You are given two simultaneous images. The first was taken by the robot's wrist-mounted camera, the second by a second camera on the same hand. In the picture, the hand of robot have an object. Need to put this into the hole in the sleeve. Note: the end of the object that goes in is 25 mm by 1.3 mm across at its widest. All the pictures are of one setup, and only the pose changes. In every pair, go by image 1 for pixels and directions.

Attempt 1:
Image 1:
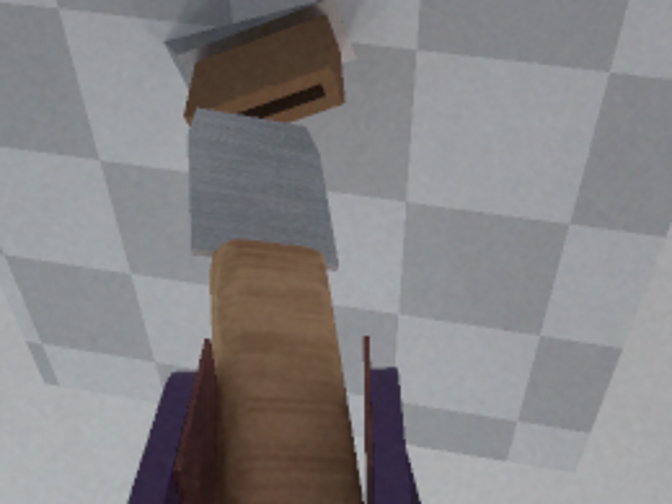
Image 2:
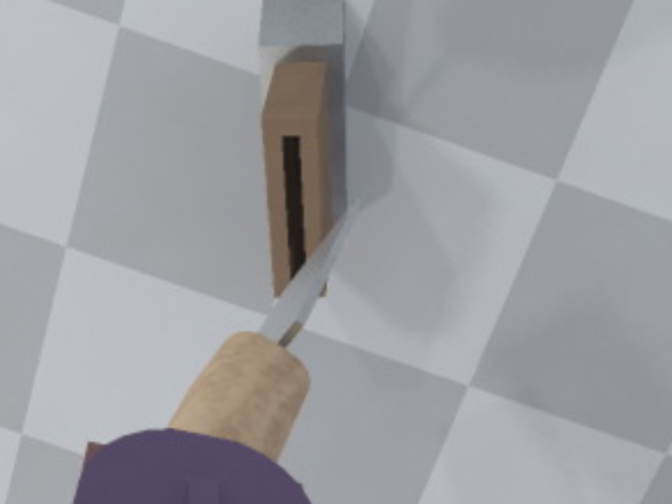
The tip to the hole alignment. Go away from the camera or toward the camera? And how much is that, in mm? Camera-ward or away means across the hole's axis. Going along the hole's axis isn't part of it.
Away, 5 mm

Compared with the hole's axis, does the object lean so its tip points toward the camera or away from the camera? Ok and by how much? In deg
Toward, 9.1 deg

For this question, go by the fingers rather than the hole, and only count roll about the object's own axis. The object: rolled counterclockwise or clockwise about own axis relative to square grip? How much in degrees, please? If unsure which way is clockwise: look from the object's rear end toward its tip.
Clockwise, 18.4 deg

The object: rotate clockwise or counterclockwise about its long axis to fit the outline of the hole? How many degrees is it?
Counterclockwise, 35.9 deg
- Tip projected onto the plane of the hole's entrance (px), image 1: (255, 89)

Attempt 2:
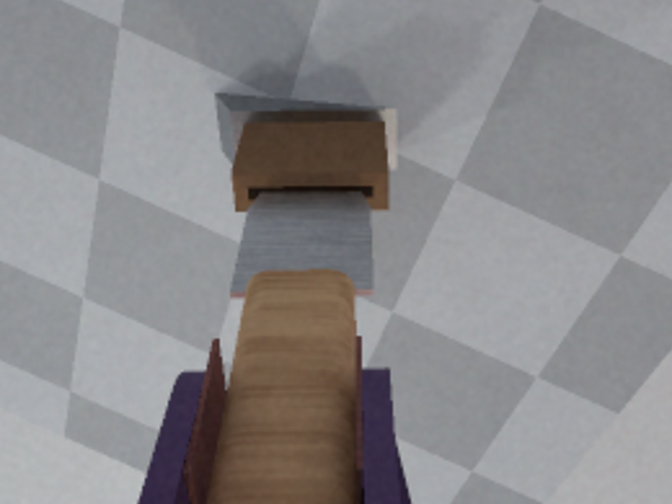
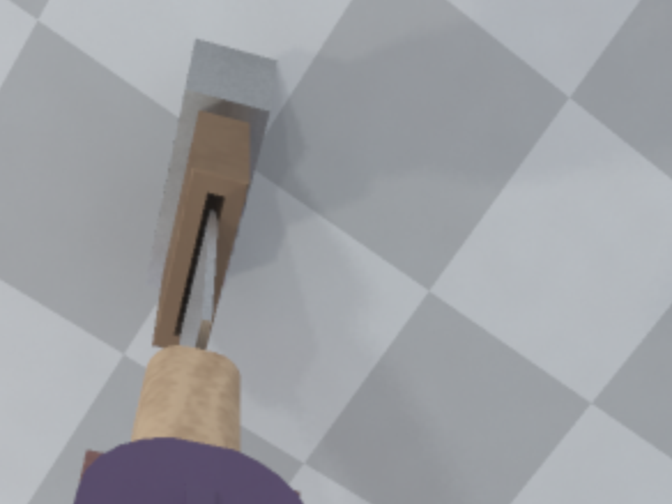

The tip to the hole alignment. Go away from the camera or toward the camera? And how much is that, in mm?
0 mm

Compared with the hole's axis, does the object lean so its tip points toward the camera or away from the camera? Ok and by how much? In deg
0.0 deg

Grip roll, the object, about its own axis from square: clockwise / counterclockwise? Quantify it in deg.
0.0 deg

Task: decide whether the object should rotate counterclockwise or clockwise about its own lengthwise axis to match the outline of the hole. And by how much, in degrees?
0.0 deg
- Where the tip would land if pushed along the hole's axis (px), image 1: (311, 192)

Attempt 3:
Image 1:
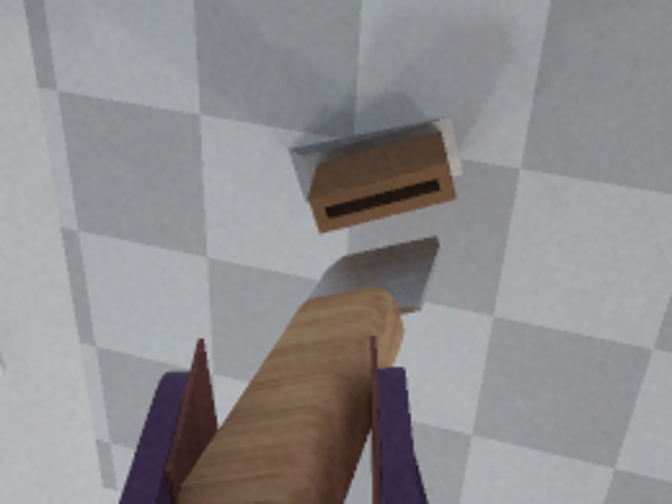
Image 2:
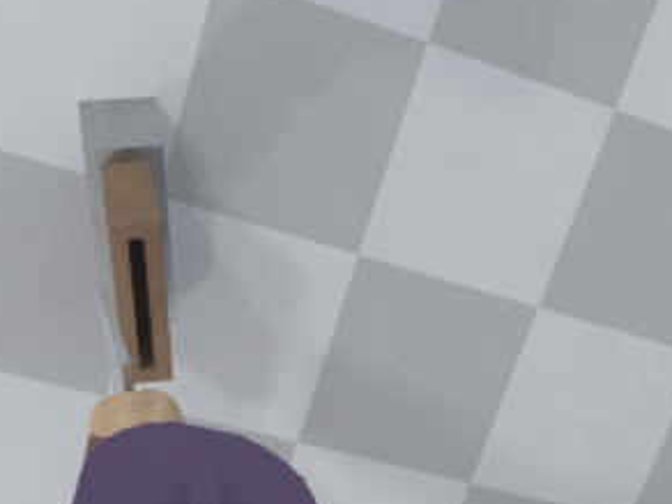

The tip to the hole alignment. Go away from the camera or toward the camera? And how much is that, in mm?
Toward, 6 mm

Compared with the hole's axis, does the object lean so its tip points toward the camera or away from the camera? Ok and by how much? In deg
Away, 1.7 deg

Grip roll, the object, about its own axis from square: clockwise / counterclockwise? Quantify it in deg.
Counterclockwise, 16.1 deg

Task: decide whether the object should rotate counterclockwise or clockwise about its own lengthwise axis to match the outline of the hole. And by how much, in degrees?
Clockwise, 1.4 deg
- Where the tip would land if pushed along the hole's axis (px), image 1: (389, 225)

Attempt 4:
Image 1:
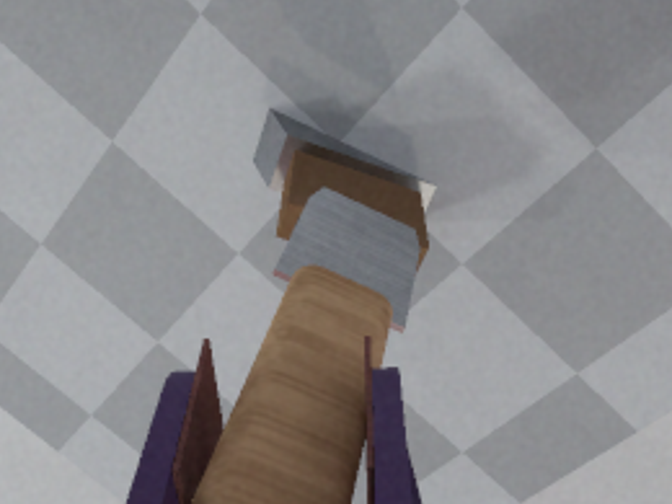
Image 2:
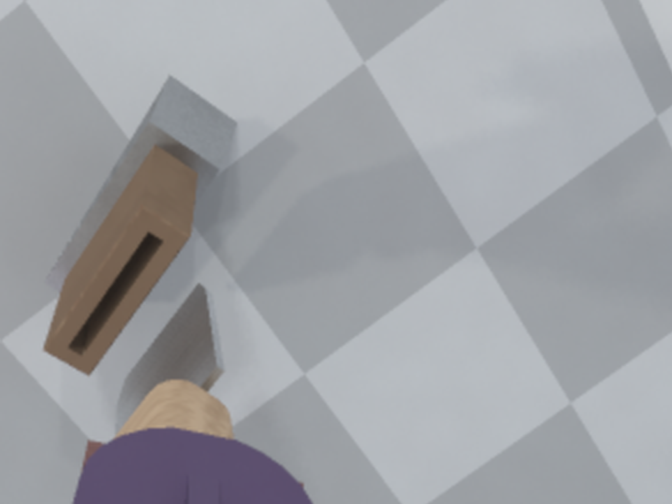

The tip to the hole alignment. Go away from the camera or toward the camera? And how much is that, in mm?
Away, 9 mm

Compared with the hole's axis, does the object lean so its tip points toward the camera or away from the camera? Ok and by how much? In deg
Away, 3.0 deg

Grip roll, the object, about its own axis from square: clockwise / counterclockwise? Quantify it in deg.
Clockwise, 24.2 deg

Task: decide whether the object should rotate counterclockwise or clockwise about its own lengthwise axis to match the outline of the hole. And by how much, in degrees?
Counterclockwise, 2.9 deg
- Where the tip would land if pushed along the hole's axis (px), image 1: (369, 205)

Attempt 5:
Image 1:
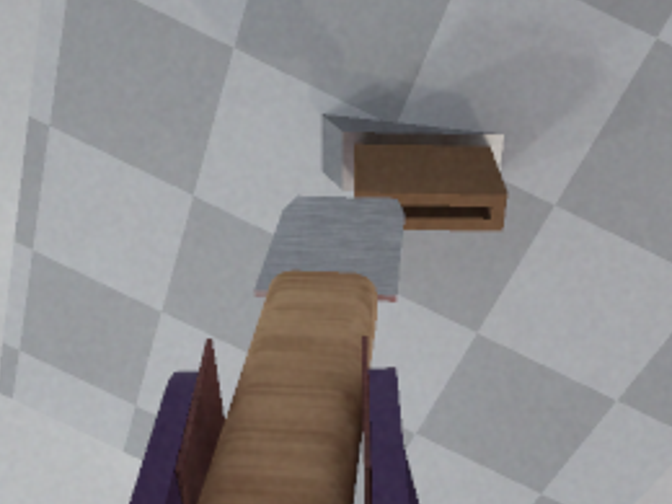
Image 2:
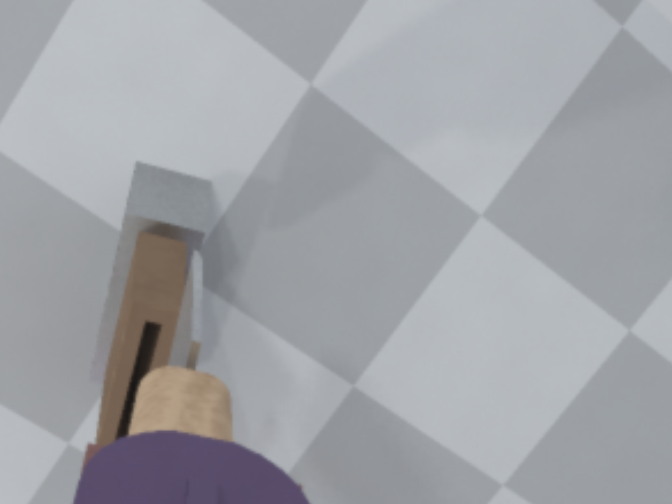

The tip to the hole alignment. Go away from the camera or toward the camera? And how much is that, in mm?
Away, 6 mm

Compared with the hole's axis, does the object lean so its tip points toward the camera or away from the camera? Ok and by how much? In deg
Toward, 0.8 deg

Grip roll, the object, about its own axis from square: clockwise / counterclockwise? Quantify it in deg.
Counterclockwise, 0.1 deg

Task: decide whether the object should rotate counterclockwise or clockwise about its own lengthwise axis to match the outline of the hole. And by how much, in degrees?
Clockwise, 1.9 deg
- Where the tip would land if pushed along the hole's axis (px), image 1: (347, 194)

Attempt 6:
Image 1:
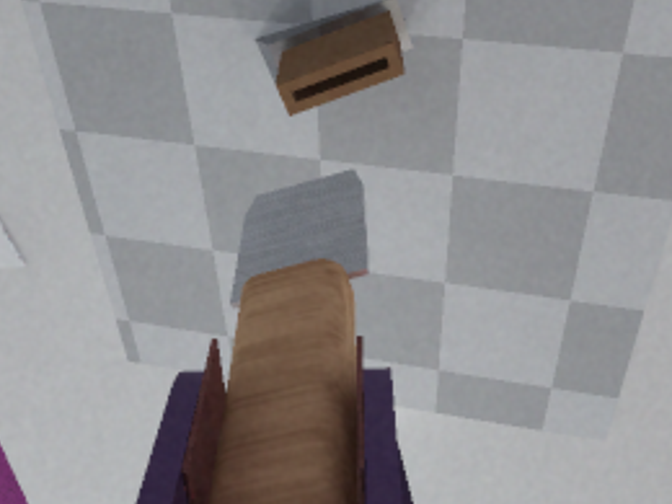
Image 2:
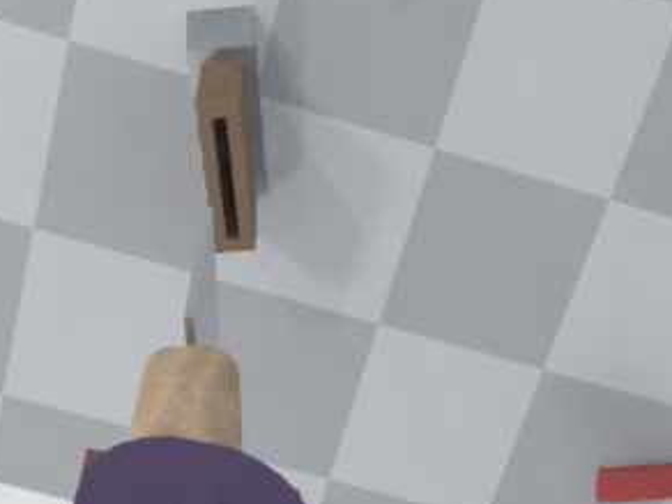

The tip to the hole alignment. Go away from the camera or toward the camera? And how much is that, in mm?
Toward, 3 mm

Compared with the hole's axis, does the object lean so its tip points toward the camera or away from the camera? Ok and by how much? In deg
Toward, 1.5 deg

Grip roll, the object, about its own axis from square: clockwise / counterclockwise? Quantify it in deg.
Counterclockwise, 15.7 deg

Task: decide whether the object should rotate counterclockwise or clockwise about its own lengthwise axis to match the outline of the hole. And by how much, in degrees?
Counterclockwise, 3.9 deg
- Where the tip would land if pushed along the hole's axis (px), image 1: (313, 88)
